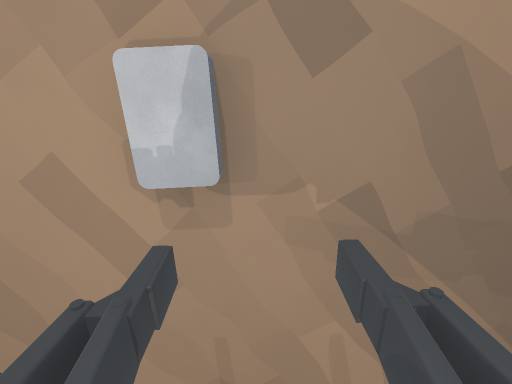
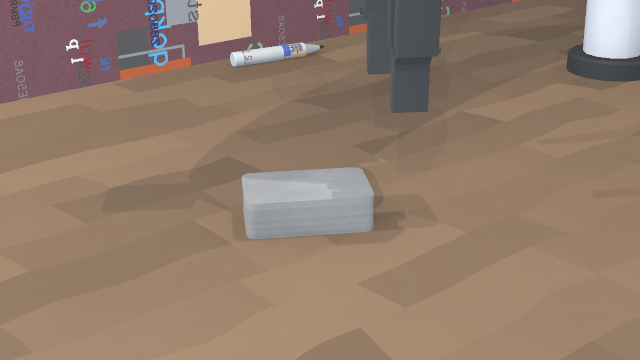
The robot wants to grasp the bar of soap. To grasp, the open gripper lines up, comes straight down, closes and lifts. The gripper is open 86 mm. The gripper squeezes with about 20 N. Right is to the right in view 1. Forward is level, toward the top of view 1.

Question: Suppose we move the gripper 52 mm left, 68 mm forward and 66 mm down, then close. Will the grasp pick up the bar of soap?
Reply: Yes.
